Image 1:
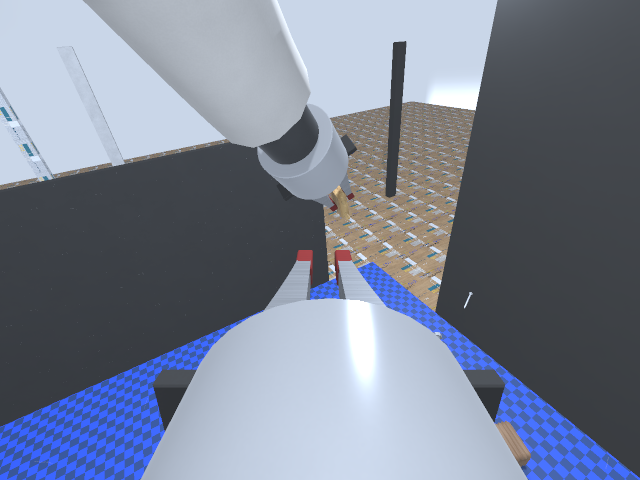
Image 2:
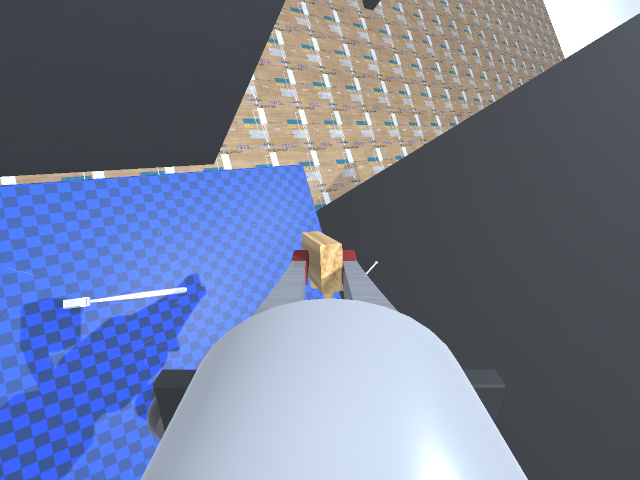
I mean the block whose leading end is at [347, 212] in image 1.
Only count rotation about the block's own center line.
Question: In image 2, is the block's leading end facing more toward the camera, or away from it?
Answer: Away
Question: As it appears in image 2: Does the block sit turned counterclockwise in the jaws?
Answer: Yes
